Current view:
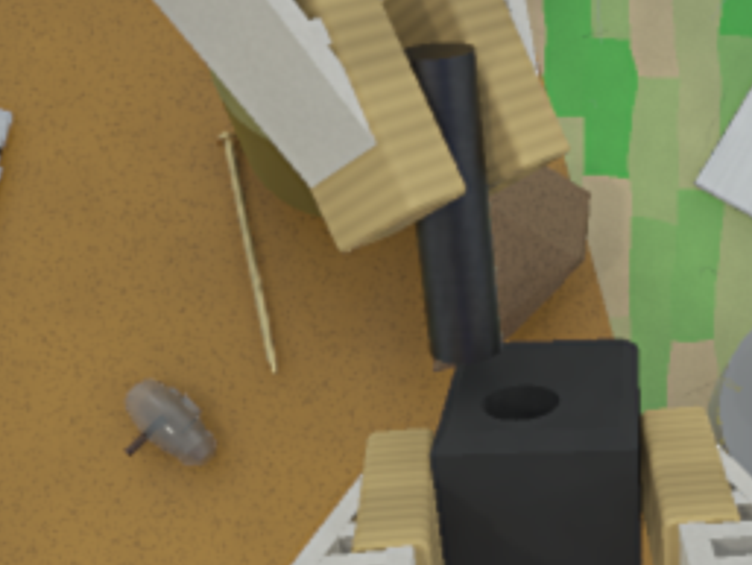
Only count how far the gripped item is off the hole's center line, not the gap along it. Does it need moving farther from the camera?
No.
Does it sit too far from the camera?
Yes.
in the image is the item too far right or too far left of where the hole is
too far left
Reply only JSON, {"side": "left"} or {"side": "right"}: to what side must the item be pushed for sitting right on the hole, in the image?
{"side": "right"}
